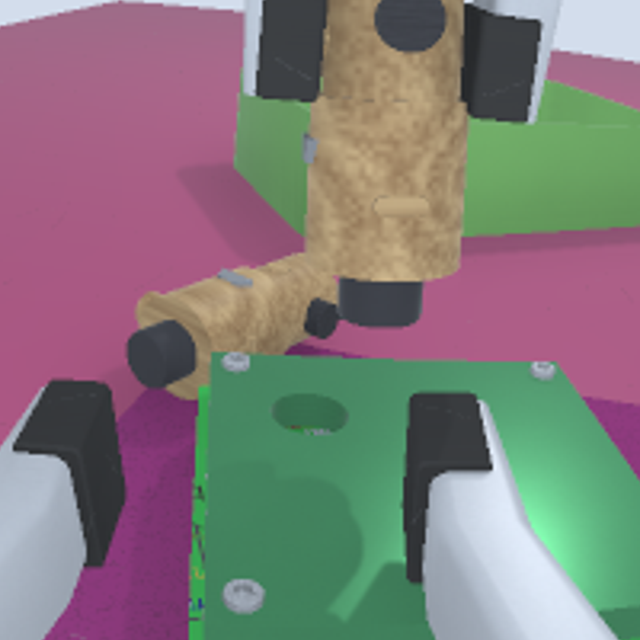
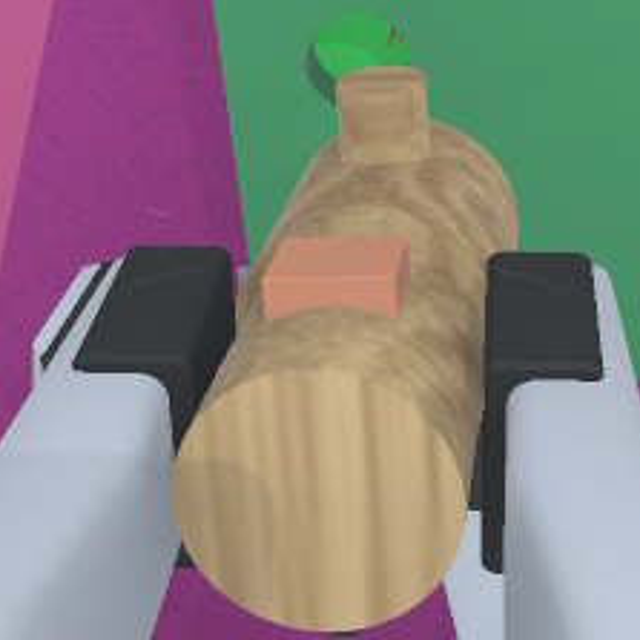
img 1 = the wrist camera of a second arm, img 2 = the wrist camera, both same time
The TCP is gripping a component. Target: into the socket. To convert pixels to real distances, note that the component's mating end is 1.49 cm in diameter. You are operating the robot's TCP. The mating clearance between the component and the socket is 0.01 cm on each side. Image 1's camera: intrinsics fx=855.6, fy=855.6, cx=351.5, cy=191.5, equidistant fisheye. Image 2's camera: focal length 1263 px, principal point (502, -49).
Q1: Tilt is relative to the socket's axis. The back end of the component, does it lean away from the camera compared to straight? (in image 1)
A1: Yes
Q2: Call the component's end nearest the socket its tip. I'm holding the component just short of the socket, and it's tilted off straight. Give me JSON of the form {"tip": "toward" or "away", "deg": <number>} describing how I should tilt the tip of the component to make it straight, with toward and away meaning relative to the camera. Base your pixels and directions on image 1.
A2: {"tip": "away", "deg": 7}
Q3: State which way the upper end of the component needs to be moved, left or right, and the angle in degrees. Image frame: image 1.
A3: Right, 4 degrees
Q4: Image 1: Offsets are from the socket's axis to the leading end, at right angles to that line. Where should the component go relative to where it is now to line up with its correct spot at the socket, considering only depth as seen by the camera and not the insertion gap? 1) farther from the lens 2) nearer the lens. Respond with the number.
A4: 1
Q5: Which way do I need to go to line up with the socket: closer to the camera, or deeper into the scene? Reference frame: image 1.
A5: Deeper into the scene.
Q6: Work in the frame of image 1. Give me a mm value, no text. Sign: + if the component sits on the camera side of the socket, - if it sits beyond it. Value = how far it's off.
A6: 4.6
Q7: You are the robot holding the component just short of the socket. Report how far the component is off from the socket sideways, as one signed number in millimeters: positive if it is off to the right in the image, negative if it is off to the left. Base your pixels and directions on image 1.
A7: +10.6 mm
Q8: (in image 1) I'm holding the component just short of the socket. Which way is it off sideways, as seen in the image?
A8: Right.
